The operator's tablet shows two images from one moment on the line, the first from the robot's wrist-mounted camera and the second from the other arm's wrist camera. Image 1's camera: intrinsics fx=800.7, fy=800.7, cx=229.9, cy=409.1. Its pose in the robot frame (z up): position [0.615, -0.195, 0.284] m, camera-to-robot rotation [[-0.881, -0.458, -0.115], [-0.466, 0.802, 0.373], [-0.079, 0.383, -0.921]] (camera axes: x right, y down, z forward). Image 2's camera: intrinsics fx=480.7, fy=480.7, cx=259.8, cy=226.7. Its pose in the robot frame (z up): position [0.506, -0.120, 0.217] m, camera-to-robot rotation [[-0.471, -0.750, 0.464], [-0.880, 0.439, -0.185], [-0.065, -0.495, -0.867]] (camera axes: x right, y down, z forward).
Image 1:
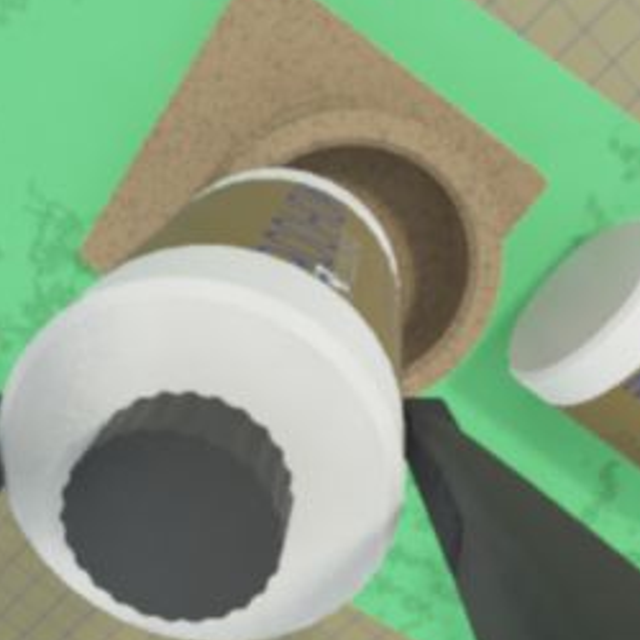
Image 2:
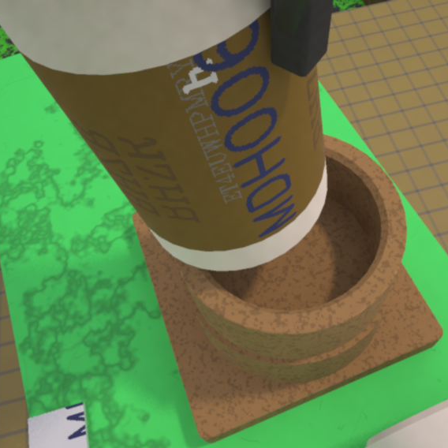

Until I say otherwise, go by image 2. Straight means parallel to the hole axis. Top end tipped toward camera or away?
away
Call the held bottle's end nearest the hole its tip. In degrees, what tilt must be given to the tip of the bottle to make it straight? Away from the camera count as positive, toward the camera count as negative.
+2°
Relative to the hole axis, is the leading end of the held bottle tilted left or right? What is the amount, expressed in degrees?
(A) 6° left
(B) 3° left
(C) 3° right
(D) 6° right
D
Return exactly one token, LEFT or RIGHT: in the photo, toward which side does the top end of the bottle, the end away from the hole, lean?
LEFT
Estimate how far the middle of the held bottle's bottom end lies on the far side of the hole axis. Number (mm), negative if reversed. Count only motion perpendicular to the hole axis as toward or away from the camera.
9.0
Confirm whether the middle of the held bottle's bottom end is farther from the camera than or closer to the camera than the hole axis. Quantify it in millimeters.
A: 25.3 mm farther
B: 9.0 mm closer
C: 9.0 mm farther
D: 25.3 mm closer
C
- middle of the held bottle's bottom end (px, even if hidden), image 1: [275, 291]
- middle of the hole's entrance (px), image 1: [345, 273]
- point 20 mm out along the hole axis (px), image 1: [350, 292]
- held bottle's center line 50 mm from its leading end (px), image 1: [244, 362]
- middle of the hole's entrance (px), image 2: [286, 219]
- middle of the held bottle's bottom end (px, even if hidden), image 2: [236, 191]
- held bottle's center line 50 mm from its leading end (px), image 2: [193, 78]
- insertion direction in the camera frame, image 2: [0.06, 0.49, 0.87]
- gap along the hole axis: 7.4 mm
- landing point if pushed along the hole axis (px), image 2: [238, 202]
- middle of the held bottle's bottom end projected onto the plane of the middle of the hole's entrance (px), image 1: [276, 284]
